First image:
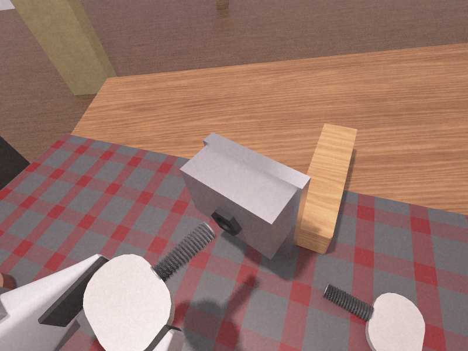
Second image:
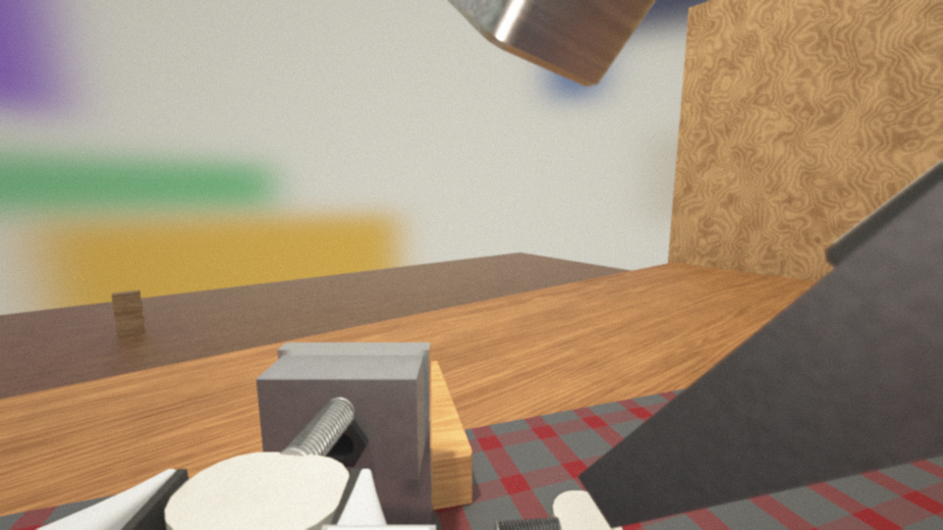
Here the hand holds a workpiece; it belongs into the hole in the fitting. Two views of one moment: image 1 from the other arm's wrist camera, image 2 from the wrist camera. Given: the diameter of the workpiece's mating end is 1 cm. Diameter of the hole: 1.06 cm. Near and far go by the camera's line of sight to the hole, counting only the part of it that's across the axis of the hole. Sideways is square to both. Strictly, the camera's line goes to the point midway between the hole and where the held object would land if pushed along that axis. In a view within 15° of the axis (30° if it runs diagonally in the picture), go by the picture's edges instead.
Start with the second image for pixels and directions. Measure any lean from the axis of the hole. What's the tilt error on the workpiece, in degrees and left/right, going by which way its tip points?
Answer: 7° right

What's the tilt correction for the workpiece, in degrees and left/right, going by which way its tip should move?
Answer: 7° left

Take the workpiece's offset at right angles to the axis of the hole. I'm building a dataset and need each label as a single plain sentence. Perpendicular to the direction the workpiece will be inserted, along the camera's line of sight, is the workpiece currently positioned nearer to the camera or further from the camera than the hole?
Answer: It is positioned nearer to the camera.

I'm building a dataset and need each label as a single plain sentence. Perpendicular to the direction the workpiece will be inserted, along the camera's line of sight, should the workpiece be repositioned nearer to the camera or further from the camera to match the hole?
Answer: It should be repositioned further from the camera.
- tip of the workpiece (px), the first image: (209, 229)
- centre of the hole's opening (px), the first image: (224, 224)
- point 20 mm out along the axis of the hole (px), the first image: (199, 252)
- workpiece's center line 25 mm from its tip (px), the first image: (164, 269)
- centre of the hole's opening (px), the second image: (339, 446)
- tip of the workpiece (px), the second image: (340, 410)
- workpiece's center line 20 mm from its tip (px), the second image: (310, 446)
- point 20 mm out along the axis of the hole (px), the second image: (319, 484)
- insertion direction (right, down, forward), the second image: [0.00, -0.17, 0.99]
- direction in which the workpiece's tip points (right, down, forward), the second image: [0.12, -0.14, 0.98]
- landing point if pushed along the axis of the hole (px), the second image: (352, 391)
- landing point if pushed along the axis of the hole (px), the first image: (227, 208)
